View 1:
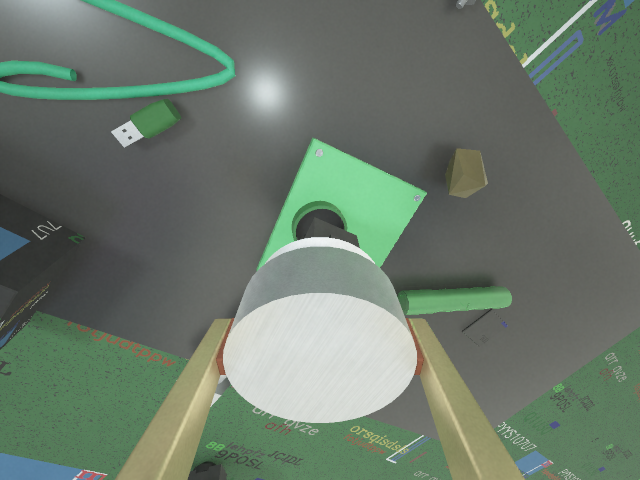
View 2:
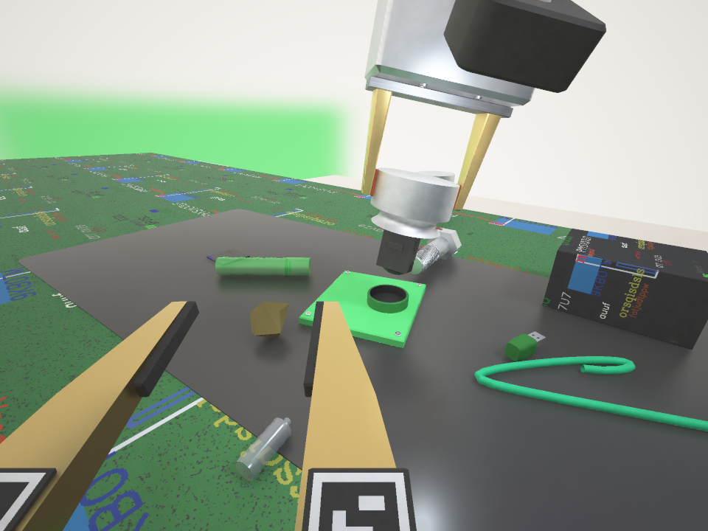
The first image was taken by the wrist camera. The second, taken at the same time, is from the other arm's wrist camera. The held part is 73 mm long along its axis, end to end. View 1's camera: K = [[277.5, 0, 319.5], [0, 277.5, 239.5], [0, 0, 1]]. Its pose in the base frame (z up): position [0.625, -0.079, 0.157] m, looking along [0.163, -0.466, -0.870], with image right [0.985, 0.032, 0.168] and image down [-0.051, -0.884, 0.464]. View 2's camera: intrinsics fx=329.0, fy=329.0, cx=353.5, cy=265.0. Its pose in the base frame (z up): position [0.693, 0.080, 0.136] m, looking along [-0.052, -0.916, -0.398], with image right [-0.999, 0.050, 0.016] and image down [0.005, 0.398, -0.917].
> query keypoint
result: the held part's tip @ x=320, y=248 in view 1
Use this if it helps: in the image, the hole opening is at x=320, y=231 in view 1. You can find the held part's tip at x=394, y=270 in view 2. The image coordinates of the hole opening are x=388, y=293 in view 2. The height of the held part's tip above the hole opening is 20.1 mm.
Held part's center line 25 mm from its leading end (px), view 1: x=320, y=275
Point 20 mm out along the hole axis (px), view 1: x=326, y=248
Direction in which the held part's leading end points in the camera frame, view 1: [0.00, -0.47, 0.88]
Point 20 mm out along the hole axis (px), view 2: x=389, y=270
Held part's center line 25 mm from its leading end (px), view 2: x=401, y=240
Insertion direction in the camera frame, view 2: [-0.02, 0.92, 0.40]
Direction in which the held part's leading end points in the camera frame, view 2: [-0.18, 0.91, 0.38]
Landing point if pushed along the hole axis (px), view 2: x=392, y=293
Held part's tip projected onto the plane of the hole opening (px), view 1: x=314, y=231
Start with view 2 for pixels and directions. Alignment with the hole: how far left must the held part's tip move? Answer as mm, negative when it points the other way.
3.7
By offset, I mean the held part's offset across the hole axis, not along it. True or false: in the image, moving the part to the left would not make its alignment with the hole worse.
True
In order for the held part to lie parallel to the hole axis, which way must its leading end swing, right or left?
Right
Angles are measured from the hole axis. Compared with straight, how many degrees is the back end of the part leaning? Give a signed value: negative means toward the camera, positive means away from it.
+2.2°
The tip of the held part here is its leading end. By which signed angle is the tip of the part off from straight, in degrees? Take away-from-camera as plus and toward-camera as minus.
-2.2°
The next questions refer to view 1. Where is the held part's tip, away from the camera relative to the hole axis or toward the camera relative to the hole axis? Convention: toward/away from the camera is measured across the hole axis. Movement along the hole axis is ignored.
Toward
